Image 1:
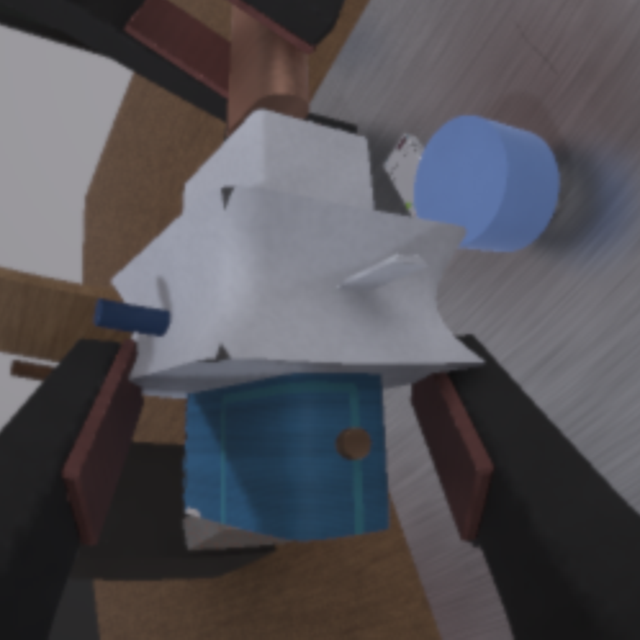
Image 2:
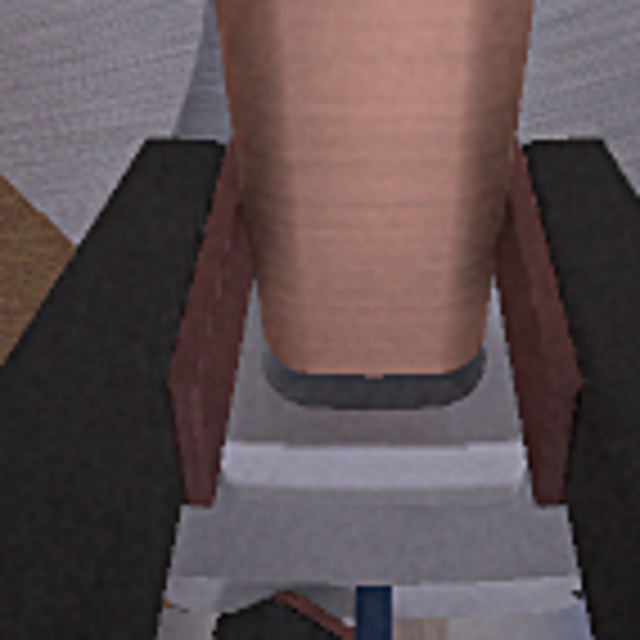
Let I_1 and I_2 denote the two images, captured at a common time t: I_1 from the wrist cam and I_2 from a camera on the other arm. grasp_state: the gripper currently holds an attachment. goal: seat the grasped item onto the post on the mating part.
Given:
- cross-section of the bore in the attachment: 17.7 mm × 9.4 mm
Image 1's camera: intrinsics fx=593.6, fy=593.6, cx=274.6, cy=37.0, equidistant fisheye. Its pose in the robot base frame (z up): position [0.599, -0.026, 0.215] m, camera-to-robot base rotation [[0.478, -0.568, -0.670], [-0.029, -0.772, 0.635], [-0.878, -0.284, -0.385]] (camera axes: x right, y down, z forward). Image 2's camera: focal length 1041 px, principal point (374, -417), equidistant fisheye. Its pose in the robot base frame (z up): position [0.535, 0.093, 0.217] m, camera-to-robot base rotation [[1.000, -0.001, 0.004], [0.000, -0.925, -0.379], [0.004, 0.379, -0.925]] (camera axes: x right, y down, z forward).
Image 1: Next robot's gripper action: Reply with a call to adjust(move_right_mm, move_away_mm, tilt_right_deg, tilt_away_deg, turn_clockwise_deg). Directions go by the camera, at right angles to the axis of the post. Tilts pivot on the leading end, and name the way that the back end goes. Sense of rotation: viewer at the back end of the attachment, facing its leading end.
adjust(-0.4, -0.3, 0, 0, 0)
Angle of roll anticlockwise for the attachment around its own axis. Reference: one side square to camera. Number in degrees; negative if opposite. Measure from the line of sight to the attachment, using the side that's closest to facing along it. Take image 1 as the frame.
-28
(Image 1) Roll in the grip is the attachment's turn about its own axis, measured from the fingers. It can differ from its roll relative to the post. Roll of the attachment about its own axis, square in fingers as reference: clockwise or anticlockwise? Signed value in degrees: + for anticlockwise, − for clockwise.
-29
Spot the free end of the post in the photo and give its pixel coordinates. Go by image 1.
(266, 124)
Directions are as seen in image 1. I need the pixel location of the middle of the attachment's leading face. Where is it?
(269, 164)
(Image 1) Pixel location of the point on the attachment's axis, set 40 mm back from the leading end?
(272, 464)
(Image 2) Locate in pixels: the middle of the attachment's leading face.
(373, 359)
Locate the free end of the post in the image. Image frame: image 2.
(374, 329)
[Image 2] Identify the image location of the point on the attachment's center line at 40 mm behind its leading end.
(372, 504)
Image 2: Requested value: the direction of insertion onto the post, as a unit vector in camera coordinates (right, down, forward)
[0.00, -0.93, -0.36]
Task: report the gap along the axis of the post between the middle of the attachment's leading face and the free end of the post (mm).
6 mm
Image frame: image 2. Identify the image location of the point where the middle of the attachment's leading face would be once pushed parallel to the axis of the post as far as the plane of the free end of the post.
(373, 324)
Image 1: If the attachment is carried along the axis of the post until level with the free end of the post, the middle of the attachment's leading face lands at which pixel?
(269, 125)
